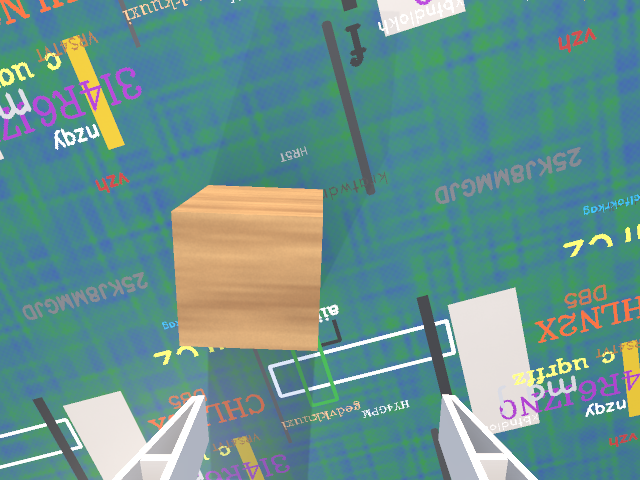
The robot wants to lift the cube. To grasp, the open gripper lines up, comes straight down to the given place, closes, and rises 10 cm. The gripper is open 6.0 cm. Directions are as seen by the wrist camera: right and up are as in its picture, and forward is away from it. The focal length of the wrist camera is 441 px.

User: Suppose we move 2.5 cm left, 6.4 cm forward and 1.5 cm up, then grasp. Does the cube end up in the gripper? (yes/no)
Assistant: yes

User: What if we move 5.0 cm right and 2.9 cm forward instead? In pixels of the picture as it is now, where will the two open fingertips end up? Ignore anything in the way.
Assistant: [384, 382] and [571, 381]

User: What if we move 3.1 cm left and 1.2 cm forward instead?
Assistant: [108, 401] and [319, 400]
